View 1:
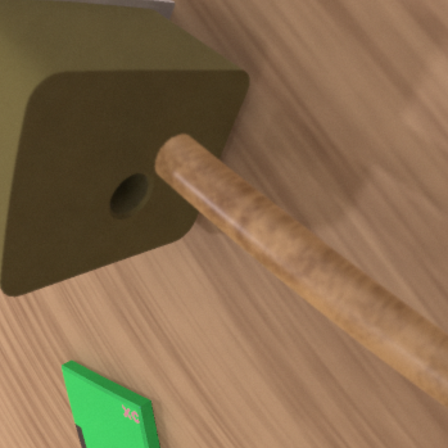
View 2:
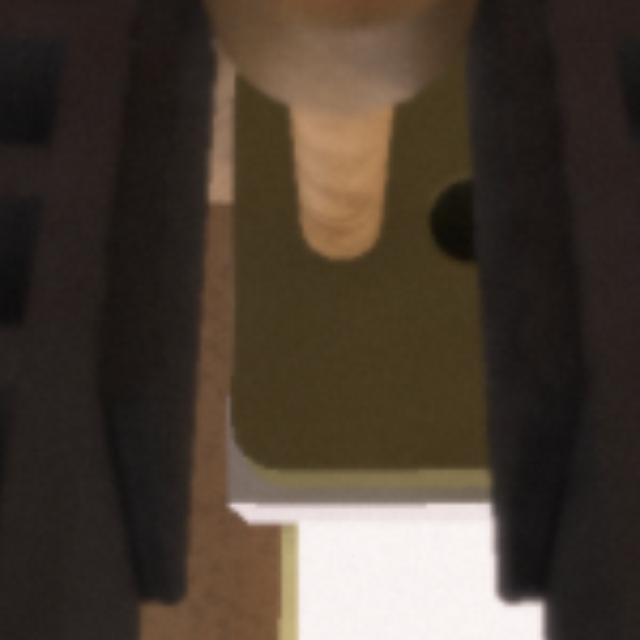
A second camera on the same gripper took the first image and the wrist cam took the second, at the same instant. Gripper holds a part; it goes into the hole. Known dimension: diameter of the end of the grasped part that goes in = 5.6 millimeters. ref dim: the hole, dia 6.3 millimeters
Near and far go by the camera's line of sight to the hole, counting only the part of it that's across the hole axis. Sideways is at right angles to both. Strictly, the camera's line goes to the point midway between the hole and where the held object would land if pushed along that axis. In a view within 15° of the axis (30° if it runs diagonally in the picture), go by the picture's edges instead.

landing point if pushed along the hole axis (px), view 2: [341, 235]
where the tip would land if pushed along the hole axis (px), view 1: [145, 130]
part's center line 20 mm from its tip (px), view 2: [341, 153]
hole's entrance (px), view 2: [472, 219]
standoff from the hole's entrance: 5.0 mm
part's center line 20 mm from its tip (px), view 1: [303, 262]
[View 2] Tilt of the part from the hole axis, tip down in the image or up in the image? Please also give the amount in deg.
0°
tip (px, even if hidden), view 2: [341, 221]
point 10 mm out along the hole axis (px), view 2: [482, 189]
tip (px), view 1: [171, 153]
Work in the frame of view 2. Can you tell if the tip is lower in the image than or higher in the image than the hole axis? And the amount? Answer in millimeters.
1.2 mm lower
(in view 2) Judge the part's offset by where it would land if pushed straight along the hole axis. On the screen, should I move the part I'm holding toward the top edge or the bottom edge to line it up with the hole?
top
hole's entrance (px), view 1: [131, 196]
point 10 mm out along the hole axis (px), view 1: [182, 244]
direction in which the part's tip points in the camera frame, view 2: [0.00, 0.32, 0.95]
